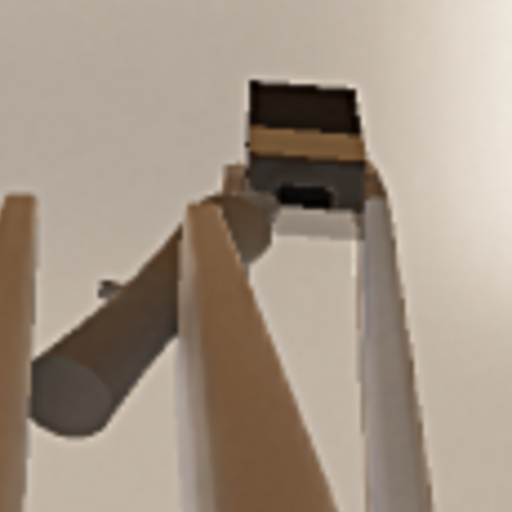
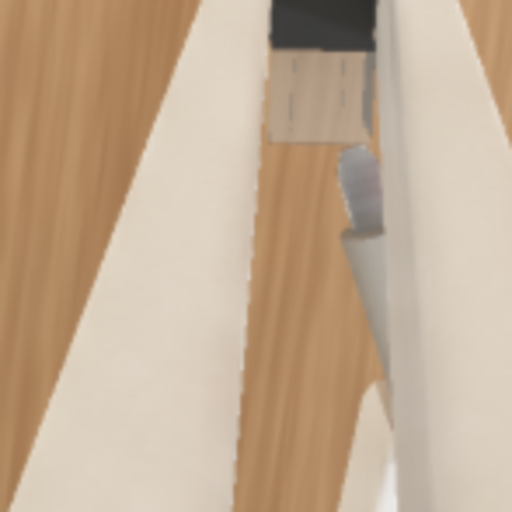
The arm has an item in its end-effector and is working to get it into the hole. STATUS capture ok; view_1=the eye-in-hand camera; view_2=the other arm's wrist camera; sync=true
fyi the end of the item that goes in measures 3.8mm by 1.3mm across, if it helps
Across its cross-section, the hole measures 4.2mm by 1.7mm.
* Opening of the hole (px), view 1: (305, 198)
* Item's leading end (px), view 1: (261, 197)
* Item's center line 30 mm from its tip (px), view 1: (111, 349)
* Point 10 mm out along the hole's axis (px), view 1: (308, 237)
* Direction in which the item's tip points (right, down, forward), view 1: [0.43, -0.19, 0.88]
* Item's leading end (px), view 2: (352, 146)
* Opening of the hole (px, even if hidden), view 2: (315, 133)
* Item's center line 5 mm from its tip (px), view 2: (367, 203)
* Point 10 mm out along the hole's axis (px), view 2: (309, 248)
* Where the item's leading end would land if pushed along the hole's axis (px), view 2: (353, 134)
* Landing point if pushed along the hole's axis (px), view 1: (261, 193)
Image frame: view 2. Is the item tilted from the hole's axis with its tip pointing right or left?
Left
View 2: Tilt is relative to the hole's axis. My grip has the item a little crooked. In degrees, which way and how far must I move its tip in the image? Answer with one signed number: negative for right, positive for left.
-18°
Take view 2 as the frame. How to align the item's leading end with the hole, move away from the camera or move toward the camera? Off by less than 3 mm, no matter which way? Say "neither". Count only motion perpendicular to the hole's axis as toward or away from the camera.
neither
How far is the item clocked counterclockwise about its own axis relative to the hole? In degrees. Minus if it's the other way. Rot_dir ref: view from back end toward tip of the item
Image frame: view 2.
-2
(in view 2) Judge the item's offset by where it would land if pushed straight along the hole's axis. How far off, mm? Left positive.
-3.1 mm
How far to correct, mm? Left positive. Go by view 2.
3.1 mm
